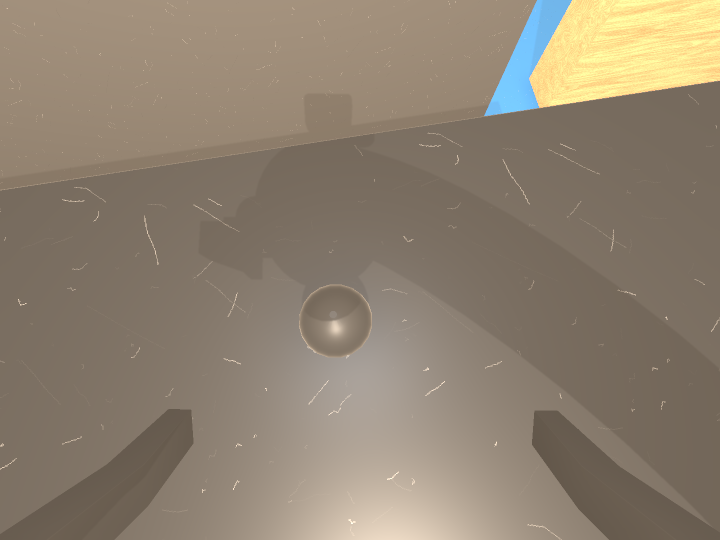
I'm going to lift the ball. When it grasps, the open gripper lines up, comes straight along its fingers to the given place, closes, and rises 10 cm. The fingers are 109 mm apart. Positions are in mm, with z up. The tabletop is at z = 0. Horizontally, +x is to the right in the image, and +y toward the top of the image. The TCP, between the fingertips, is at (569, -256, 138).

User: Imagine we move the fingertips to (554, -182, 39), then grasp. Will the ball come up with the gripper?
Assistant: No.
